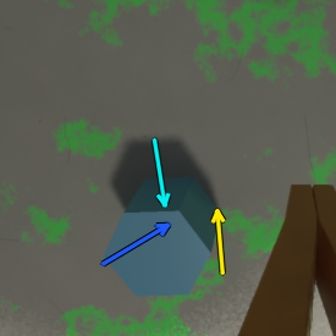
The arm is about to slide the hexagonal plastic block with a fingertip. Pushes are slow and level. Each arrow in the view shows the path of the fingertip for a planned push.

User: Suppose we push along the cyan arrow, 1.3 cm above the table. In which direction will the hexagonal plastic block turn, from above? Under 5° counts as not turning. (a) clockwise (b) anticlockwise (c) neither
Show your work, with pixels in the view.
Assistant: The push goes from (154, 140) to (164, 205).
In the view, it goes mostly down.
The center of mass is at (166, 233). Projected to the push's height, it's at (169, 227).
The push's line passes through the center of mass.
Pushing down, through the center of mass, slides it with almost no turn.
Answer: c
